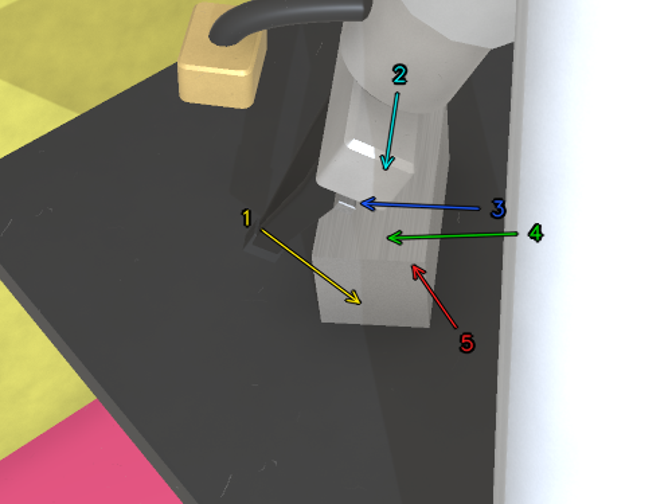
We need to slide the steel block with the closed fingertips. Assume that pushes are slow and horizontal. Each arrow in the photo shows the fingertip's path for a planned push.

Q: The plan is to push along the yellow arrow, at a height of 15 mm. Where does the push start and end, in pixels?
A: From (262, 230) to (358, 302)

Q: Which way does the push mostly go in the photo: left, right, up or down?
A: right

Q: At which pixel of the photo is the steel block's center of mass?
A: (385, 204)

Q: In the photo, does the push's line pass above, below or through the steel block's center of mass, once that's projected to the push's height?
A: Below it

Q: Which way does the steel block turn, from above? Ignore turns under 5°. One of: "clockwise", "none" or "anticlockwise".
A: anticlockwise
